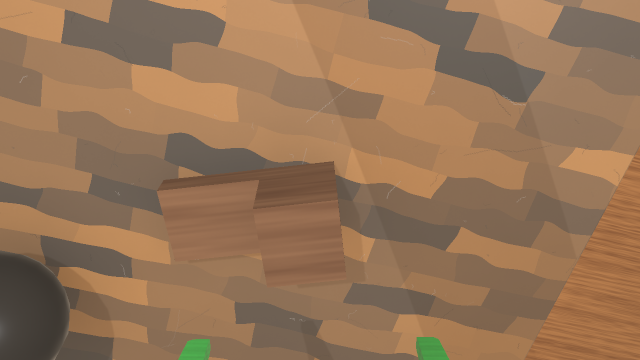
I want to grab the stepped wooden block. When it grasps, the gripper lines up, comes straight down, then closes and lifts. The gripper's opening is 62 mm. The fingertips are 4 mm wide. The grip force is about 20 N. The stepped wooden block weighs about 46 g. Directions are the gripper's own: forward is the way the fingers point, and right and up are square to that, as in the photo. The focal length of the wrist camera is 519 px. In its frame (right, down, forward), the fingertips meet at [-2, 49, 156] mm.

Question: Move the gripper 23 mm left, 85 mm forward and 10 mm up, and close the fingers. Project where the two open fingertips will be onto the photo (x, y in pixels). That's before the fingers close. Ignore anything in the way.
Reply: [190, 193] and [330, 192]

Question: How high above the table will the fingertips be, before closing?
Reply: 20 mm

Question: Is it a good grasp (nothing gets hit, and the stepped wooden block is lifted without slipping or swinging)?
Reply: No
